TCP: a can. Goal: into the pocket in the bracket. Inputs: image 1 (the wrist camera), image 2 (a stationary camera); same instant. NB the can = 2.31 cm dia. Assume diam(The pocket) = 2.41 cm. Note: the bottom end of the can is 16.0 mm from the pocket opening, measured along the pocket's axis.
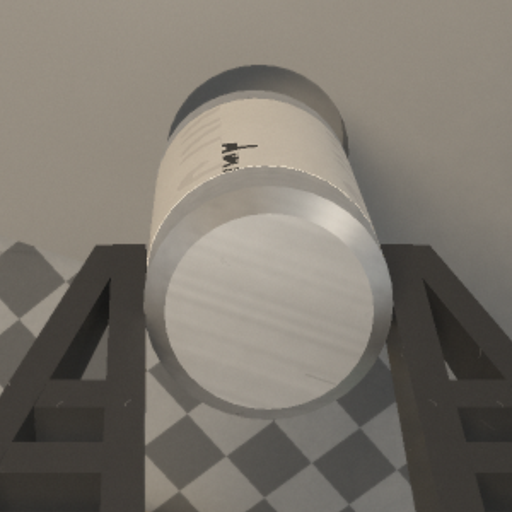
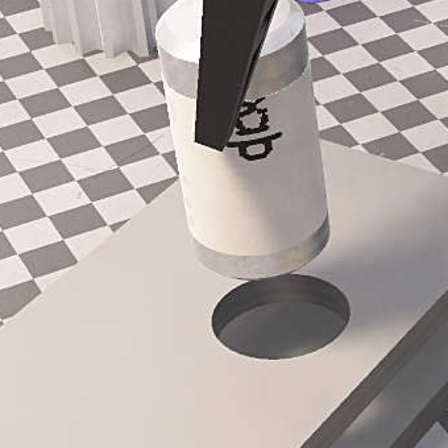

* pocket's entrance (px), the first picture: [257, 154]
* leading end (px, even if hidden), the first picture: [252, 179]
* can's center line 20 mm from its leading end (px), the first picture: [258, 230]
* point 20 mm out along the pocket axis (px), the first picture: [267, 200]
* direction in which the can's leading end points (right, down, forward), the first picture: [0.03, -0.27, 0.96]
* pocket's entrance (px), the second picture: [281, 315]
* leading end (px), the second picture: [262, 245]
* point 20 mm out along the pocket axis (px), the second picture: [270, 221]
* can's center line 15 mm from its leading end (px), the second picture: [251, 172]
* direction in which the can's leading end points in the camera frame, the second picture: [0.05, 0.79, 0.61]
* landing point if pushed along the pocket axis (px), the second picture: [271, 320]
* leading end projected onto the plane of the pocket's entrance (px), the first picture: [245, 144]

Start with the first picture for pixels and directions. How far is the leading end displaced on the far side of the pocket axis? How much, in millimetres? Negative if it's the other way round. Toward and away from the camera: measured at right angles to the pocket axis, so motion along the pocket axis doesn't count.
-1.6

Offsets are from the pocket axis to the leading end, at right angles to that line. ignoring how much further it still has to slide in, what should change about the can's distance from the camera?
make it farther

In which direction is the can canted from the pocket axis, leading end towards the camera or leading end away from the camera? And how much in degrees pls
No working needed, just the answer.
1.4° away
